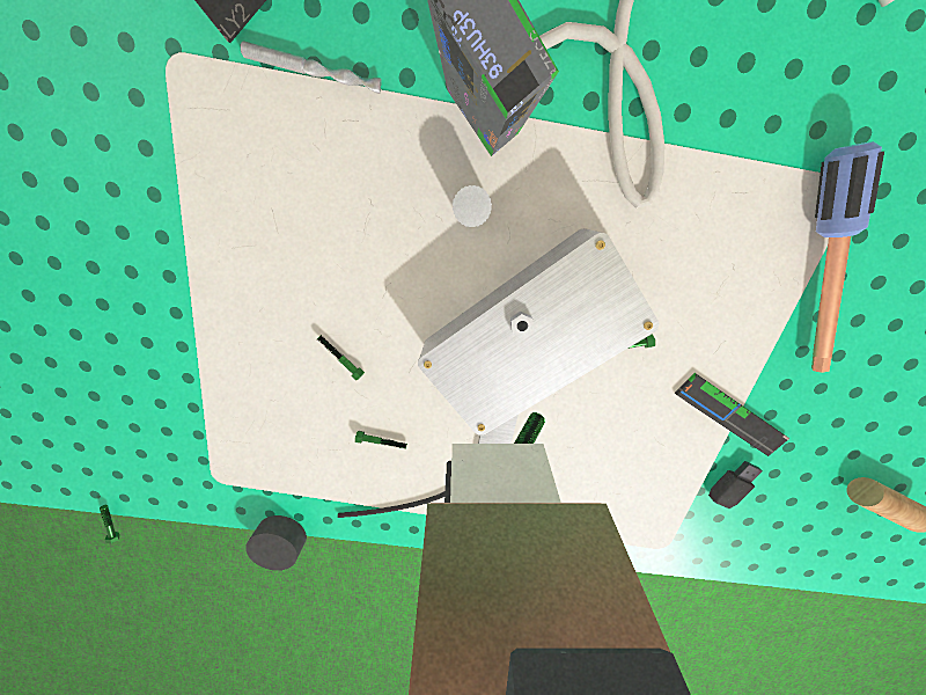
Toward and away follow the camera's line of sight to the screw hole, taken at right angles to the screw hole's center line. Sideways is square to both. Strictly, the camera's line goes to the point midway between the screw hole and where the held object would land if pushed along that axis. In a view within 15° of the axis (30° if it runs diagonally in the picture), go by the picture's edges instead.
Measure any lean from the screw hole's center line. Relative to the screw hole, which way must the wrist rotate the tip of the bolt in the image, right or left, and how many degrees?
Left, 34 degrees

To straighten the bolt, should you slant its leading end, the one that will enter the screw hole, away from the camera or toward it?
away

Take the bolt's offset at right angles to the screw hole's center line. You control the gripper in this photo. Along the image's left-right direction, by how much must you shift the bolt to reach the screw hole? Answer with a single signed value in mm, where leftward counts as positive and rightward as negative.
-6.0 mm
